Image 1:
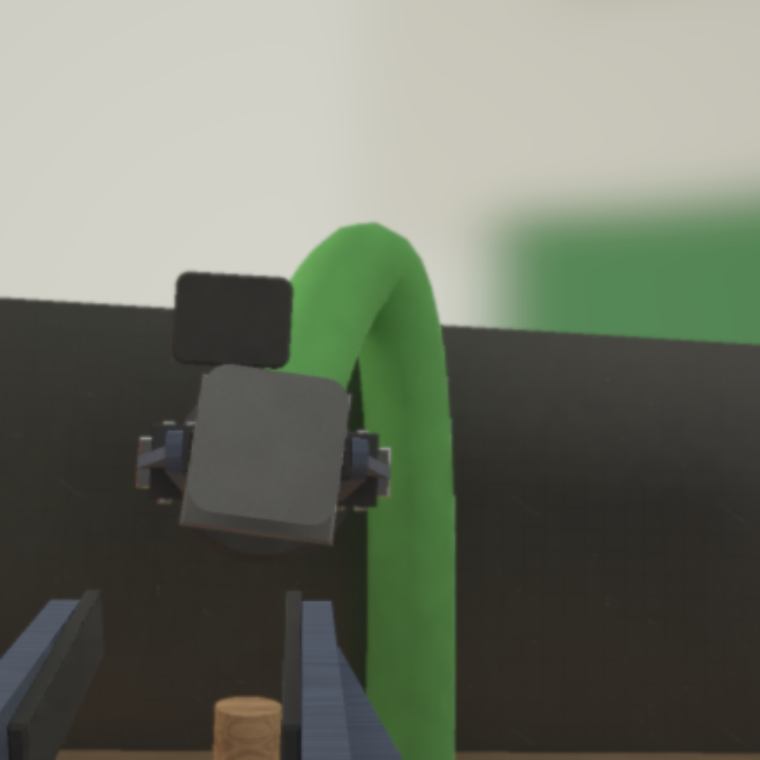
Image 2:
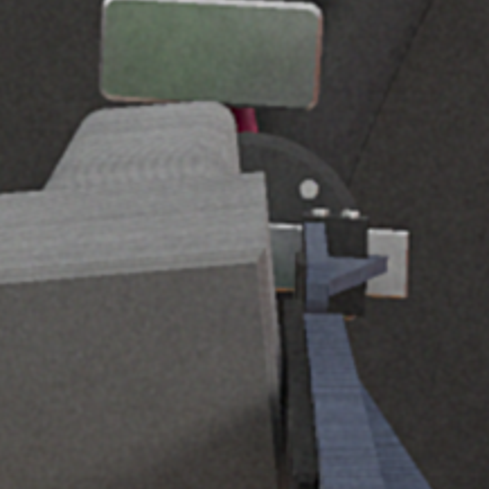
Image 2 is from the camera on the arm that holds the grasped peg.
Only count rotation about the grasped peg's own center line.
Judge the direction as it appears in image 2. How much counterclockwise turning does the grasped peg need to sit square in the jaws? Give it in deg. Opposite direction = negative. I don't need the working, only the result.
-5
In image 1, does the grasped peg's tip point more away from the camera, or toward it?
toward
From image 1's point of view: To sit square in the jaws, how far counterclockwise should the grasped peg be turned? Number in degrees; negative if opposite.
5
